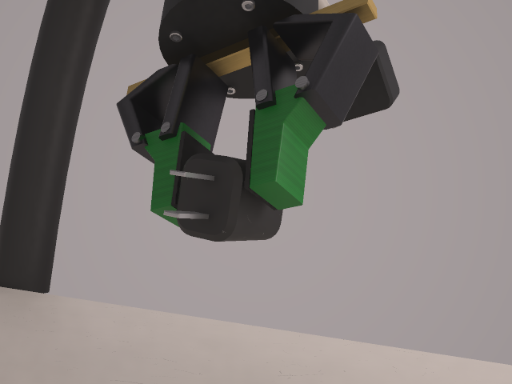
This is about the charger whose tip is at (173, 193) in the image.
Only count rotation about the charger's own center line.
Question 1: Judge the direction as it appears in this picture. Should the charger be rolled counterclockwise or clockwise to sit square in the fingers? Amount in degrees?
19 deg counterclockwise
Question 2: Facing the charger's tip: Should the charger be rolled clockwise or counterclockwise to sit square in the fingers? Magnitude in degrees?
19 deg counterclockwise
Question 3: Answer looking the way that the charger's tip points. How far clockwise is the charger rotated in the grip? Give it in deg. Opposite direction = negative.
-19
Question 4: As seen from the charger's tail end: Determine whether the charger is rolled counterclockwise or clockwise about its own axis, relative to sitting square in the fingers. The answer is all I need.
counterclockwise
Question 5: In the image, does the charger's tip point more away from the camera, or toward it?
toward
